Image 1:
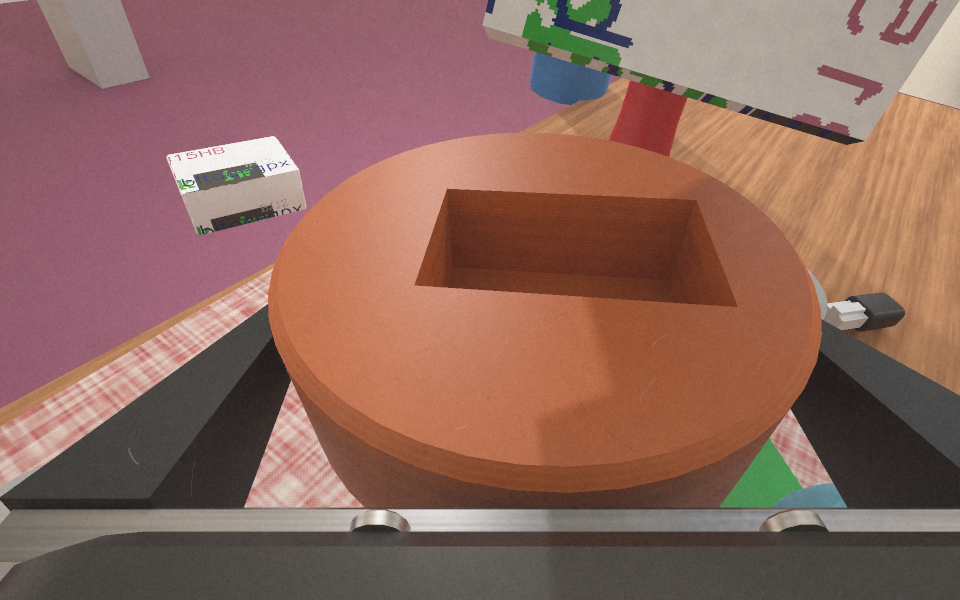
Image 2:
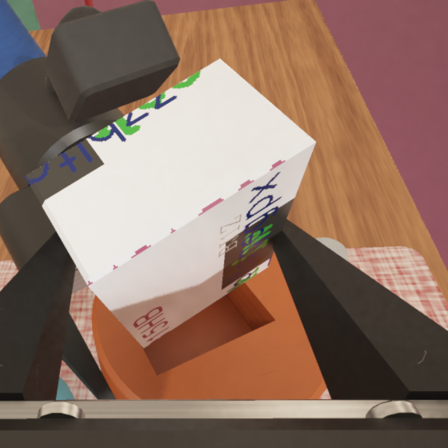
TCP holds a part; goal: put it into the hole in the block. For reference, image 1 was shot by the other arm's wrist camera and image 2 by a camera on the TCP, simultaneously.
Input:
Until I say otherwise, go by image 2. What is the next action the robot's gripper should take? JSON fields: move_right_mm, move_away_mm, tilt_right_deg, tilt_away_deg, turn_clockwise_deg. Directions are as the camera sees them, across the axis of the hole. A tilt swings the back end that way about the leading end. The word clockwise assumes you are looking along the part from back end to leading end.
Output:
{"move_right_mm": 5.8, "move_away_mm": 3.0, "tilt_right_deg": 5, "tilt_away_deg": 18, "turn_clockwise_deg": 5}
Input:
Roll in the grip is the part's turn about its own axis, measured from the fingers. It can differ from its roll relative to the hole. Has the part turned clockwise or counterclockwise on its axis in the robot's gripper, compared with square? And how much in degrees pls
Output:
30.6° counterclockwise
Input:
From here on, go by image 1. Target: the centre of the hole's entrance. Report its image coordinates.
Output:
(569, 238)
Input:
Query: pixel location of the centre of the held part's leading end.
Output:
(646, 78)
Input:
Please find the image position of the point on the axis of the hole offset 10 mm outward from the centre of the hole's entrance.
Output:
(576, 180)
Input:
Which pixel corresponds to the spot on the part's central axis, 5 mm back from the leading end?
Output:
(665, 31)
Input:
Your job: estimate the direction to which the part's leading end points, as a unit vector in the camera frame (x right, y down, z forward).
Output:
[-0.25, 0.82, 0.51]
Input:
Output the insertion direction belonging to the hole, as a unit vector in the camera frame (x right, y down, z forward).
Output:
[0.02, 0.74, 0.68]
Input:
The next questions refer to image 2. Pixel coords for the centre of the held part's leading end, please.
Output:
(182, 273)
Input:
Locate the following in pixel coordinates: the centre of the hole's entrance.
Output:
(196, 313)
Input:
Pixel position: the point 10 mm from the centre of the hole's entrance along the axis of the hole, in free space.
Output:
(199, 296)
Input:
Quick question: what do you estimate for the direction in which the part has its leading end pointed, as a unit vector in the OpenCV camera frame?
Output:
[0.19, 0.42, 0.89]
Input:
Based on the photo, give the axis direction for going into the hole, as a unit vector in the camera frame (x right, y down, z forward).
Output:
[0.05, 0.67, 0.74]
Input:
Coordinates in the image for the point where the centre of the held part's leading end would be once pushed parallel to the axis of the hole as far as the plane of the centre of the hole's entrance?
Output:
(178, 318)
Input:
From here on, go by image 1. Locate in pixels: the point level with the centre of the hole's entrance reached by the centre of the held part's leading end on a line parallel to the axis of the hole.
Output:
(612, 244)
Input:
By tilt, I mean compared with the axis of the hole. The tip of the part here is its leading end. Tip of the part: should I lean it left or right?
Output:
Right.
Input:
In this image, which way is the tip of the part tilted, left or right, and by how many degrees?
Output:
Left, 12.5 degrees
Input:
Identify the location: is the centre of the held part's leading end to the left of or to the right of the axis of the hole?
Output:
Right
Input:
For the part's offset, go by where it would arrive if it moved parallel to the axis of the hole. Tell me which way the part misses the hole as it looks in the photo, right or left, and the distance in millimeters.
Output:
Right, 6.5 millimeters
